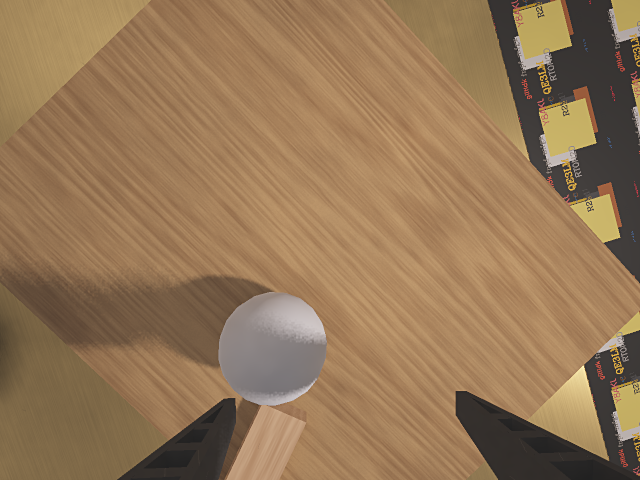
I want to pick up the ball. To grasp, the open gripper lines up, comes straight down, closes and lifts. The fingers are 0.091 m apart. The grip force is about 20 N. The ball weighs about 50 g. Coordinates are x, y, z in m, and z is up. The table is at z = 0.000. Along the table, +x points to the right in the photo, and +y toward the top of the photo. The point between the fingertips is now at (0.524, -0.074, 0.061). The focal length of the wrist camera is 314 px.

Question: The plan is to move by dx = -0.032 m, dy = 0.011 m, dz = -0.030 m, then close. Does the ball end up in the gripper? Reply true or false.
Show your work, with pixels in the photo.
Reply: Open fingertips: (184, 355) and (366, 350)
Their height above the table: 0.031 m
Way in: clear.
The fingers overlap it by 0.023 m from their tips.
Width at the pads: 0.053 m
Once gripped, the pads press on it about 10° from head-on.
Weight: about 50 g
Center of mass: (273, 345), 0.002 m horizontally from the middle of where it's gripped
The pads can hold that.
Answer: true
